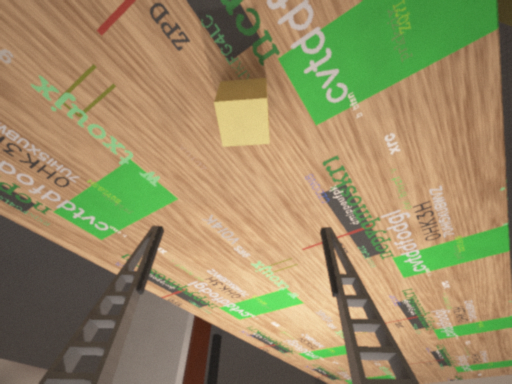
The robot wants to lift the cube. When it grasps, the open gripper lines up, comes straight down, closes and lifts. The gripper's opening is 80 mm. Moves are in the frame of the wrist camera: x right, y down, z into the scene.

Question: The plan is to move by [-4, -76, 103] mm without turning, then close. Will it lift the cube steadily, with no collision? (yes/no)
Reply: no

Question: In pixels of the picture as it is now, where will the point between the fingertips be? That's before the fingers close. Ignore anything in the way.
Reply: [243, 127]
